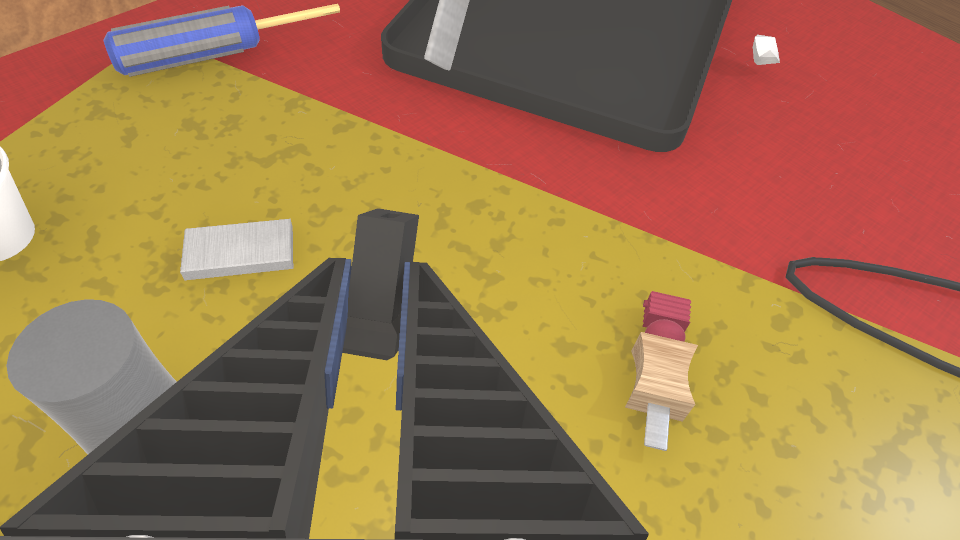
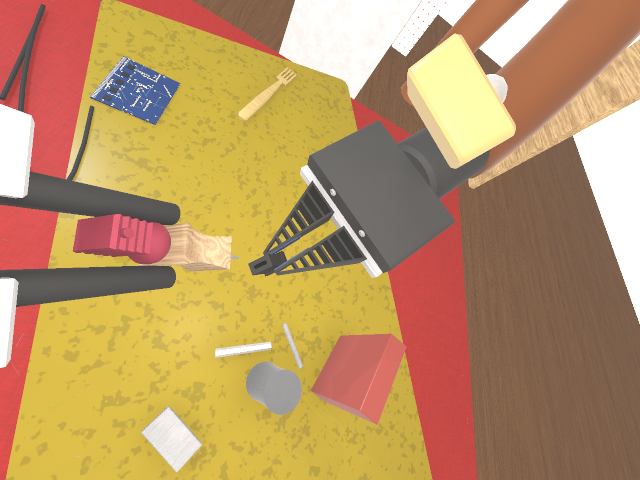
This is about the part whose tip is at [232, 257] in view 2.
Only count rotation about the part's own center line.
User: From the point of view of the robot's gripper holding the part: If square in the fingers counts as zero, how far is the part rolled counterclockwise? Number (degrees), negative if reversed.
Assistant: +5.5
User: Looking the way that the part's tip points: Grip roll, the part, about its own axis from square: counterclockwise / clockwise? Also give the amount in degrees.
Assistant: counterclockwise, 5.5°
